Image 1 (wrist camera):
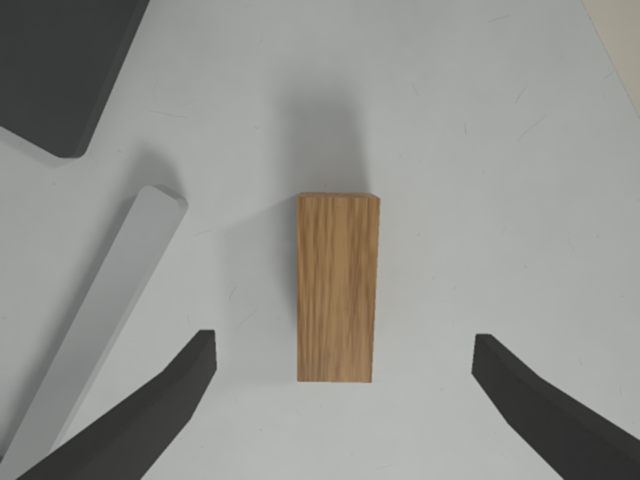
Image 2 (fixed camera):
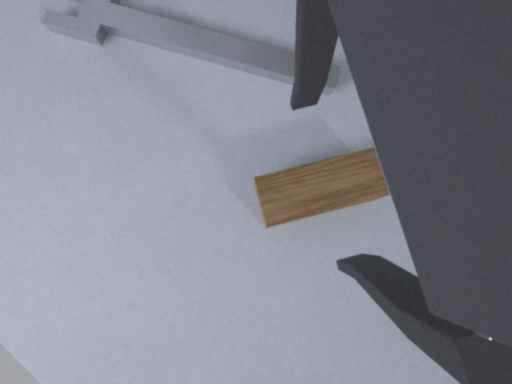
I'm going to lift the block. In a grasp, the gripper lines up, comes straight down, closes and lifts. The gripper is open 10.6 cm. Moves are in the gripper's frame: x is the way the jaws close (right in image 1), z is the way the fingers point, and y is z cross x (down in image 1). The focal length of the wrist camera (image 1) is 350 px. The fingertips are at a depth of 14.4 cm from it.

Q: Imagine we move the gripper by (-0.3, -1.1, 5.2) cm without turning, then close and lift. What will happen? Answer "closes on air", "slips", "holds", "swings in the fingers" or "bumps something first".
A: holds
